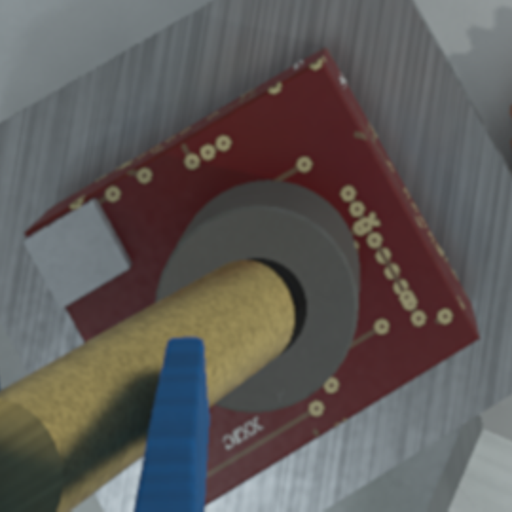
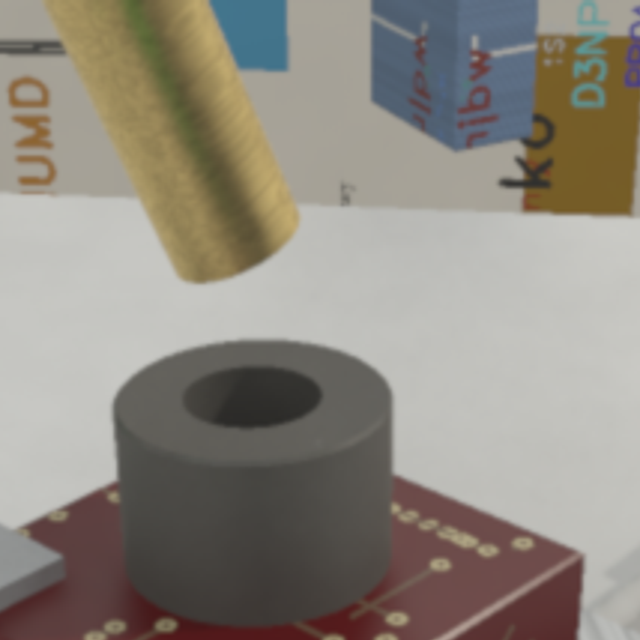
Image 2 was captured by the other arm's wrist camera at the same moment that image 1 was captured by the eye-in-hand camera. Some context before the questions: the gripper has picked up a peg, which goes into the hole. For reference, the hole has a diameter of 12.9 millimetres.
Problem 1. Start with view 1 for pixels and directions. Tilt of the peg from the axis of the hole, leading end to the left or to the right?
right

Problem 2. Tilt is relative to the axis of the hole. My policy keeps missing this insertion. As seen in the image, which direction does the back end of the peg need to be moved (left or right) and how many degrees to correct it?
Right, 20 degrees

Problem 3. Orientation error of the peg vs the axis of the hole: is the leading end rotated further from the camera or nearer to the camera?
nearer

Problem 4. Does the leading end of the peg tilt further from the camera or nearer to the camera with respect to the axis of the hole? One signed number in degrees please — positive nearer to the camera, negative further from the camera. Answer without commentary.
+8
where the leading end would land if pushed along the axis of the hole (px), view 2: (241, 381)
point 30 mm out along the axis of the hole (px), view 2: (240, 64)
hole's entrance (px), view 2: (252, 396)
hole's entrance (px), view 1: (256, 309)
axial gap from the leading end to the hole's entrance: 13.5 mm
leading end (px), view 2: (236, 241)
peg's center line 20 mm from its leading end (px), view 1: (158, 369)
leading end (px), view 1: (246, 312)
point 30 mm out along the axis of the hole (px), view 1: (232, 391)

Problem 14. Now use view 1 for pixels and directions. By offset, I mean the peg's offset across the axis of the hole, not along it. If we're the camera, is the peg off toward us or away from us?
toward us

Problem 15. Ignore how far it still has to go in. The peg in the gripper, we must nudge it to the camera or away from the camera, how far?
Away from the camera, 3.3 mm.
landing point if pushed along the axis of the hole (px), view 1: (256, 281)
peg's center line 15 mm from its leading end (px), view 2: (167, 92)

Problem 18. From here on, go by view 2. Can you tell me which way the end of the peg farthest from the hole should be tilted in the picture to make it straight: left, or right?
Right

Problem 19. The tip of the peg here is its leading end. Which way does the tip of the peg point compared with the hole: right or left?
Right
